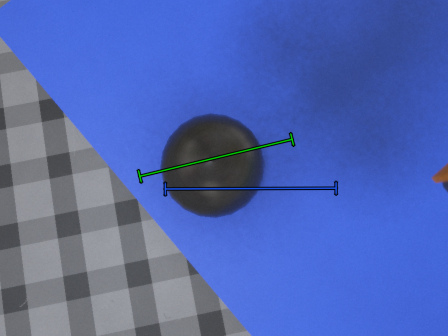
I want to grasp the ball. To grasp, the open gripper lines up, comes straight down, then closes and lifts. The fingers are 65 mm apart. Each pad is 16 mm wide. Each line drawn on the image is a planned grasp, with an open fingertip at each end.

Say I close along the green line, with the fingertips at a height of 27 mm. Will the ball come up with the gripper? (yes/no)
yes
